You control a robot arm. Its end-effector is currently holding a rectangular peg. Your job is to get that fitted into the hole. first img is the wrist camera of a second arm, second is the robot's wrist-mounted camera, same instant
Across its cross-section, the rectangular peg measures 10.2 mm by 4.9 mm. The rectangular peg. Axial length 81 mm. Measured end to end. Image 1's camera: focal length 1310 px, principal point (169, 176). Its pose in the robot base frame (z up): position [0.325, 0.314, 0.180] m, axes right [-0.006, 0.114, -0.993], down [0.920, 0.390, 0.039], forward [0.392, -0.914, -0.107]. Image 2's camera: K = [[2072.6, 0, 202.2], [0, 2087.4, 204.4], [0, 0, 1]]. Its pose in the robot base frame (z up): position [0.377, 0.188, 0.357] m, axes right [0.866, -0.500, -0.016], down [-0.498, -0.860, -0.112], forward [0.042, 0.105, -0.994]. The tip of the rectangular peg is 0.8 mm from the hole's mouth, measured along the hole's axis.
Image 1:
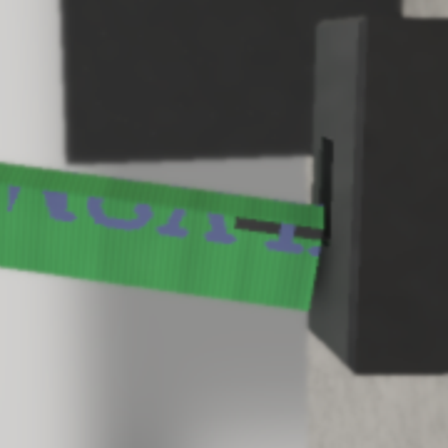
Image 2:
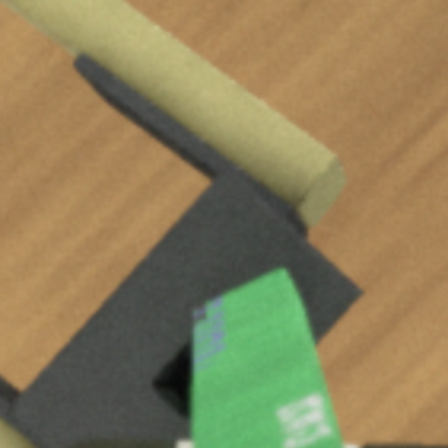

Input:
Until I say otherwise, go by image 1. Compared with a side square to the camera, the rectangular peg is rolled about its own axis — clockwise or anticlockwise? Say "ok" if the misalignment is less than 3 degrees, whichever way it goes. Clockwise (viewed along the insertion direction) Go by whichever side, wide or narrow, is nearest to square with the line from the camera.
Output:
Clockwise
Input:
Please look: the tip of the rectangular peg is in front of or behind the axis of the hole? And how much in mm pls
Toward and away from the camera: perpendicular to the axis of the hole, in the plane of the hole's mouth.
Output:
Behind, 0.7 mm
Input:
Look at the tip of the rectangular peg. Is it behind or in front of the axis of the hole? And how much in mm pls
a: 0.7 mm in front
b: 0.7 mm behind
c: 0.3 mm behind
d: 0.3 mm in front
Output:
b
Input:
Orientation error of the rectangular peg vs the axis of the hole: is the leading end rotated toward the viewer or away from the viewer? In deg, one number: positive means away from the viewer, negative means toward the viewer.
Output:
-9
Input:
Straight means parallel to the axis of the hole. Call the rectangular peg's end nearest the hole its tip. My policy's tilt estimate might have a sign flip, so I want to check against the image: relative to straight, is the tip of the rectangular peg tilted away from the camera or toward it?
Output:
The tip is tilted toward the camera.
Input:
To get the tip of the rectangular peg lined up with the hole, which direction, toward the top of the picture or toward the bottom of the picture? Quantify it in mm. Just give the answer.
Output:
Up, 6.8 mm
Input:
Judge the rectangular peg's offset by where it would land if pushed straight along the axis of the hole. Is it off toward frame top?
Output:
No
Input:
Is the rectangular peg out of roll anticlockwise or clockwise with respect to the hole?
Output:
Clockwise
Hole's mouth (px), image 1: (325, 190)
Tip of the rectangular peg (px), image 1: (315, 258)
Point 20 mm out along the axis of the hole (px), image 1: (126, 188)
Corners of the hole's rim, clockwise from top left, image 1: (321, 136), (333, 140), (329, 246), (318, 238)
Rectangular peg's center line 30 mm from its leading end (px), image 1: (21, 218)
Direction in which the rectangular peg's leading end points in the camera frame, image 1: [0.99, 0.14, -0.05]
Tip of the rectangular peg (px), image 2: (248, 310)
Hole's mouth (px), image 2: (203, 364)
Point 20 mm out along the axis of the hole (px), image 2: (192, 364)
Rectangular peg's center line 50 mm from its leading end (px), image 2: (264, 424)
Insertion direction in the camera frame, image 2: [0.05, 0.07, 1.00]
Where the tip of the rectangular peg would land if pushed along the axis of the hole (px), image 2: (248, 310)
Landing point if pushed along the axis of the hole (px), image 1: (323, 258)
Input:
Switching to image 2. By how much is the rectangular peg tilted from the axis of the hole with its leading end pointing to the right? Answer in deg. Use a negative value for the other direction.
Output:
-3
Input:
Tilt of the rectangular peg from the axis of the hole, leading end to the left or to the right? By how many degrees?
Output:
Left, 3 degrees
